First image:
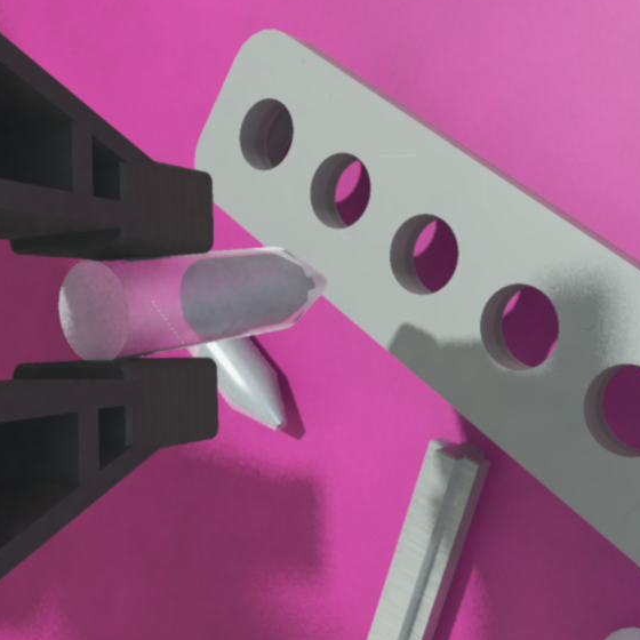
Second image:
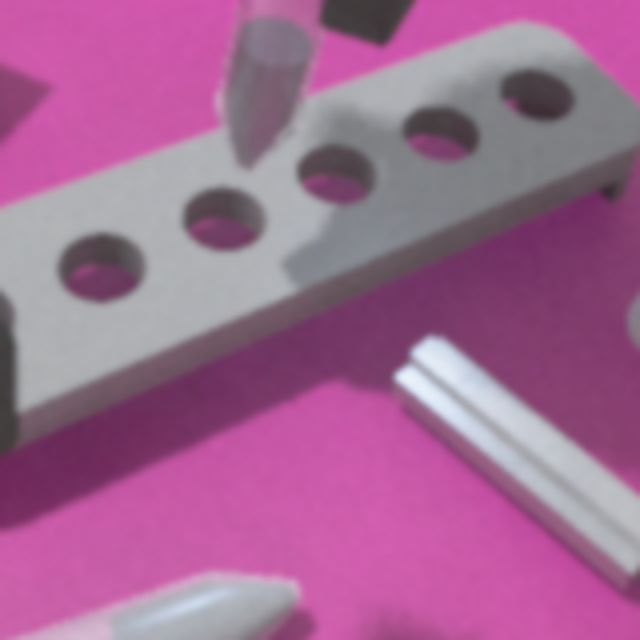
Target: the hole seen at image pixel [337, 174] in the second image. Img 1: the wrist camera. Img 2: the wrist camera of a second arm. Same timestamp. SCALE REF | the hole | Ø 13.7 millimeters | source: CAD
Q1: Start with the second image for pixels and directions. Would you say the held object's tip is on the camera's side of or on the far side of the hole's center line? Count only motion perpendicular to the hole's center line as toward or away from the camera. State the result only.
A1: camera's side

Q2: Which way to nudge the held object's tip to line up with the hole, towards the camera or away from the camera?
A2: away

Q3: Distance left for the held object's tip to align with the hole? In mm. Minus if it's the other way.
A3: -14

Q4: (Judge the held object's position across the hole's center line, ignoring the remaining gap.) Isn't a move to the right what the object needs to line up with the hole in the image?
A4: Yes

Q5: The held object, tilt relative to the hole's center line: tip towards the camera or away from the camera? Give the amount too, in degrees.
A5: 0 degrees

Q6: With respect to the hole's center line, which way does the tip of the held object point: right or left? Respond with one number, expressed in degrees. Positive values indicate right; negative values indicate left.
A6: -6

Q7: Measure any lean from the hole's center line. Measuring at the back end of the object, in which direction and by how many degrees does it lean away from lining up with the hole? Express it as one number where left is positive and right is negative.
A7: -6°
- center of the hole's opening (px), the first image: (518, 327)
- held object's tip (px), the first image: (319, 282)
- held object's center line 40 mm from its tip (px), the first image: (116, 309)
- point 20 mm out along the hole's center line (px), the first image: (454, 329)
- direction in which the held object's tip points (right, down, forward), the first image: [0.54, -0.11, 0.83]
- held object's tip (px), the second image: (244, 164)
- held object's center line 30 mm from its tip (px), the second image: (282, 11)
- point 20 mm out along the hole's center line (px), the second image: (349, 85)
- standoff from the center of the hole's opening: 20 mm
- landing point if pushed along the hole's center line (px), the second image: (236, 256)
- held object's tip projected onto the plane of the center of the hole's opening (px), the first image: (393, 285)

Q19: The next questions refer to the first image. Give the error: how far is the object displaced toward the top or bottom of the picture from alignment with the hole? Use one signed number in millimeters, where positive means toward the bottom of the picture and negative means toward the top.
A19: -7 mm

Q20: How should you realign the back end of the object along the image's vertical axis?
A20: Tilt it up

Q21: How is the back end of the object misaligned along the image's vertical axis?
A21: Tilted down
